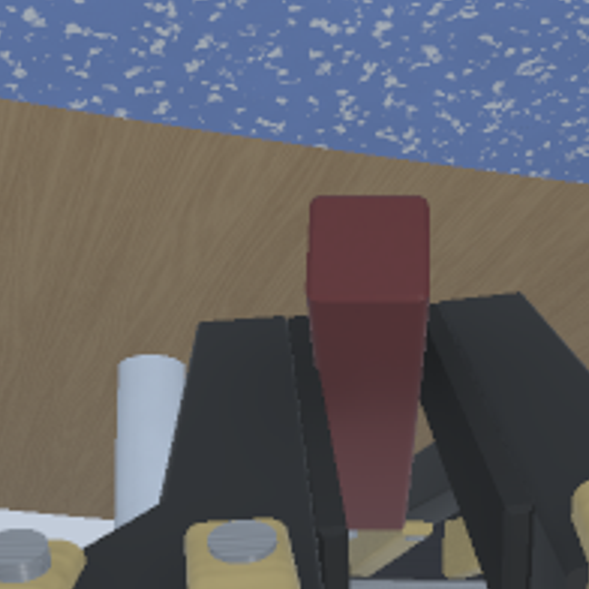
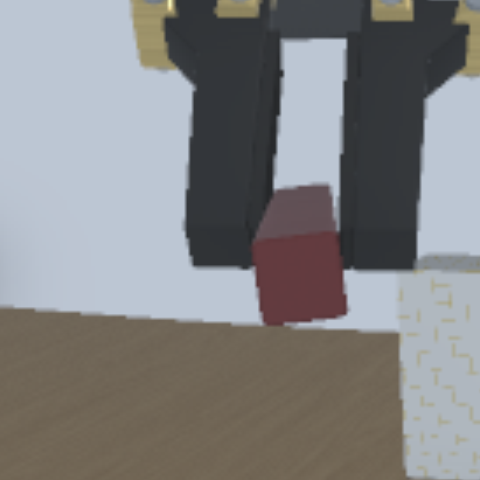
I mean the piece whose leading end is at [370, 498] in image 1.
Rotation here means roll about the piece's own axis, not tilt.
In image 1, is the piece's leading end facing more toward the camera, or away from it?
Away
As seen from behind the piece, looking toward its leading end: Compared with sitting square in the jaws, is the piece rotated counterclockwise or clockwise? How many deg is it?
Clockwise, 8°
